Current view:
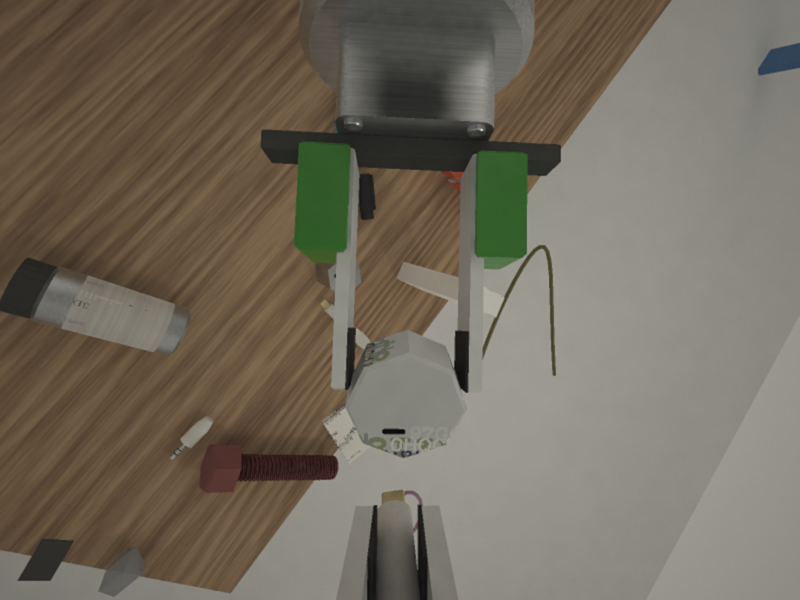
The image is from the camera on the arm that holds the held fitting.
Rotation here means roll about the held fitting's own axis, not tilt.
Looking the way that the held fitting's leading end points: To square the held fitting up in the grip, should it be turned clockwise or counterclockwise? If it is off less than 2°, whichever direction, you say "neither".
clockwise
